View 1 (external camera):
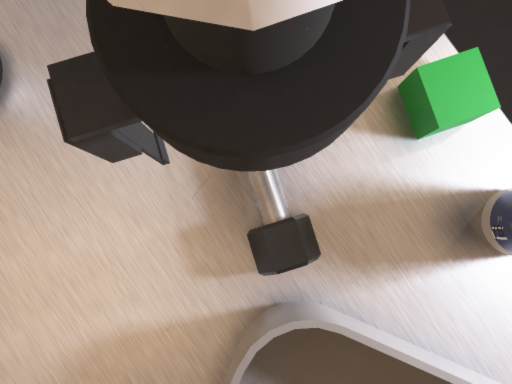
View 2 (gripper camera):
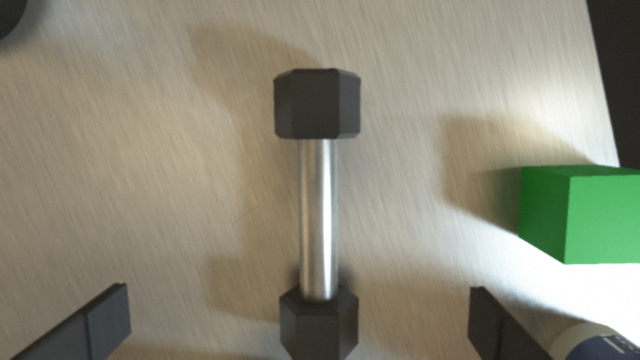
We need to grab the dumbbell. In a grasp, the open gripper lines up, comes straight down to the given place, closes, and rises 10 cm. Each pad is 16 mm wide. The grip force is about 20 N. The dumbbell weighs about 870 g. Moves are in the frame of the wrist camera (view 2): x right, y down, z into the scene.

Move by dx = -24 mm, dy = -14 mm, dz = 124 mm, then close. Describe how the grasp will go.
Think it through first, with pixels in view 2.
Open fingertips: [195, 216] and [348, 217]
Their height above the table: 19 mm
Way in: clear.
The fingers overlap it by 15 mm from their tips.
Width at the pads: 23 mm
Once gripped, the pads press on it head-on.
Weight: about 870 g
Center of mass: [318, 218], 0 mm horizontally from the middle of where it's gripped
The pads can hold that.
Answer: It's held firmly, and lifts cleanly.
